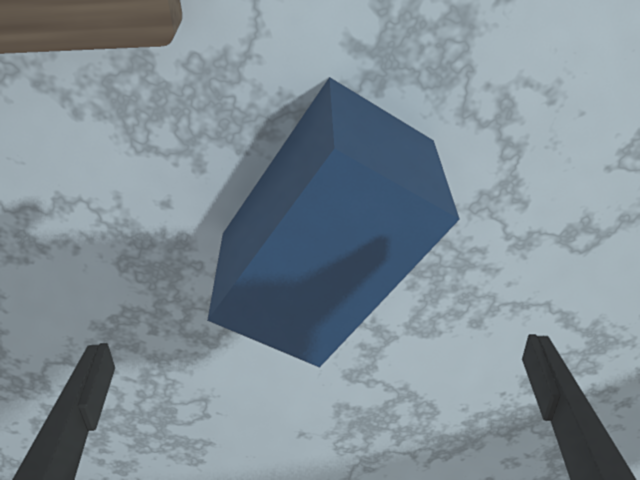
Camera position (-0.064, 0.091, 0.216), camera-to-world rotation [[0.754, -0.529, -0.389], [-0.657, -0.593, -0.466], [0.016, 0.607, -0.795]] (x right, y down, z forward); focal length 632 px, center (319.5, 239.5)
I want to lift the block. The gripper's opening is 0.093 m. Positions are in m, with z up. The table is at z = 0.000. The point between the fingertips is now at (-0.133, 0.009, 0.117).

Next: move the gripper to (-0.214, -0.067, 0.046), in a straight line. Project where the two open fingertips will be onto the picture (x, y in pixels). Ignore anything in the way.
(179, 409) and (399, 404)

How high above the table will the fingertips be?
0.046 m

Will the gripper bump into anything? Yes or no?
No

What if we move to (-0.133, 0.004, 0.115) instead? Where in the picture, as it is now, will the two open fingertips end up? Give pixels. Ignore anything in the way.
(134, 357) and (532, 349)

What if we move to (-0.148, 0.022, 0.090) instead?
(61, 275) and (418, 268)

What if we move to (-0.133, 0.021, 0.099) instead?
(92, 270) and (478, 263)

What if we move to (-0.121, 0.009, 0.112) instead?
(149, 313) and (562, 305)
